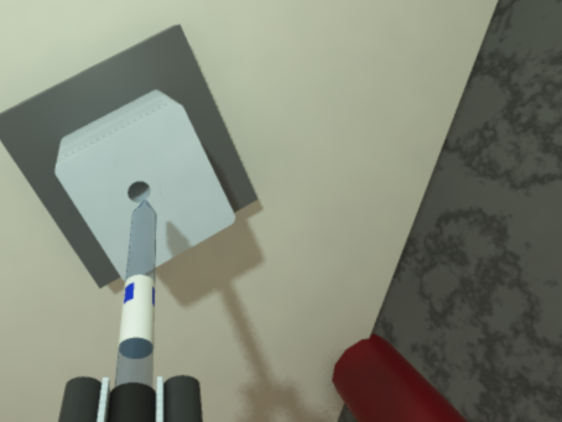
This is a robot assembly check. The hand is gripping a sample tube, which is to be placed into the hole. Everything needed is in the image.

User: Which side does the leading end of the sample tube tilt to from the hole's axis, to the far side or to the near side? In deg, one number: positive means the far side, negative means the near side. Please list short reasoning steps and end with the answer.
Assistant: Leading end at [145, 202]
50 mm back along its center line: [140, 283]
If it were straight, that would be at [165, 253]
The difference has a component of 21.6 px to the far side
At about 2.29 px/mm, that's 21.6 / 2.29 = 9.4 mm
Its back end leans asin(9.4 / 50) = 11° that way, so its leading end points to the near side
Answer: -11

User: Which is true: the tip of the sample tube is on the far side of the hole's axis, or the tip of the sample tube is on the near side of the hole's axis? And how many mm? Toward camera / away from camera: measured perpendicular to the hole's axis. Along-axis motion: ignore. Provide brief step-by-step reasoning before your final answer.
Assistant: Leading end at [145, 202], hole at [139, 192]
Gap along the axis ≈ 23.0 mm
Pushed straight in, it lands at [138, 186]
Its miss has a component of 5.6 px to the near side
Scale that way ≈ 1.7 px/mm
Offset = 5.6 / 1.7 = 3.3 mm
Answer: Near side, 3.3 mm

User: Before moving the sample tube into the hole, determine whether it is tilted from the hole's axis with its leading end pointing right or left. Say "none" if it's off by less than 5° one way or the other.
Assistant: Right

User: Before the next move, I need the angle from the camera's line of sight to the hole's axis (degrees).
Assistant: 23°

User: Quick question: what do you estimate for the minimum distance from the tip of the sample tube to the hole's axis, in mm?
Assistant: 3.4 mm
